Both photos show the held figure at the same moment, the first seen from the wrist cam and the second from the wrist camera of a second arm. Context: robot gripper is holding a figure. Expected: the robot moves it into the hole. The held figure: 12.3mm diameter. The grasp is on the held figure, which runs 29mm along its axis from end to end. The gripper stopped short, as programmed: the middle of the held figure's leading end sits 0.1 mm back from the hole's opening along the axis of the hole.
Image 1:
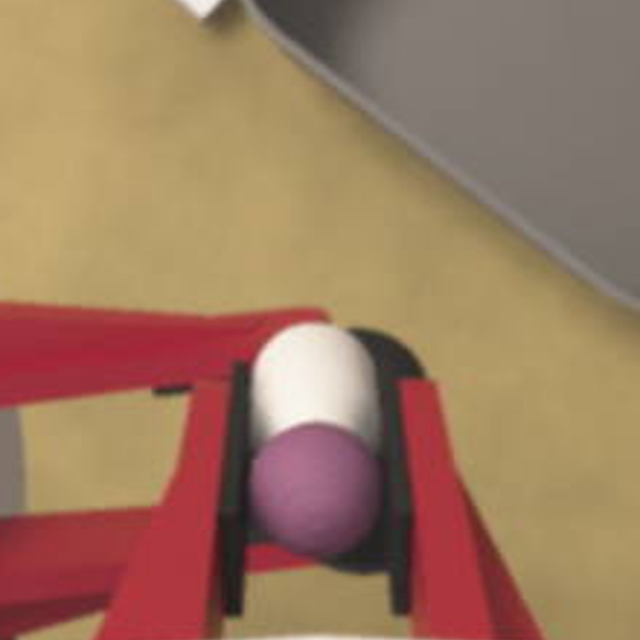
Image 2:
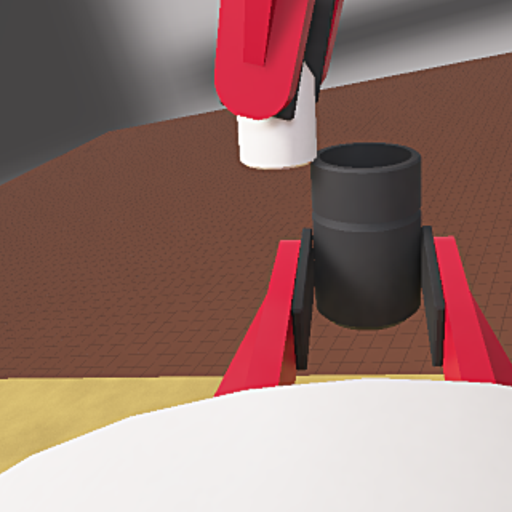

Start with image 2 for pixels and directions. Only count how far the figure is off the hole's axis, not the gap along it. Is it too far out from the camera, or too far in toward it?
Too far in toward the camera, 1.5 mm.
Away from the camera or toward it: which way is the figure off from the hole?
toward
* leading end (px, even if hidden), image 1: (314, 379)
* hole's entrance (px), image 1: (366, 497)
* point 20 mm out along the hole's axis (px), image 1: (376, 605)
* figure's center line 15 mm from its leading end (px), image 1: (315, 442)
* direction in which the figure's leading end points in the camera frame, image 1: [0.00, -0.23, 0.97]
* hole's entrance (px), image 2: (365, 154)
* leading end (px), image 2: (279, 159)
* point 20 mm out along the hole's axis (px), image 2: (363, 33)
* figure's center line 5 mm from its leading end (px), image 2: (277, 129)
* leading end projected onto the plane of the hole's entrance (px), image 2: (279, 160)
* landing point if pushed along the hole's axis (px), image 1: (314, 378)
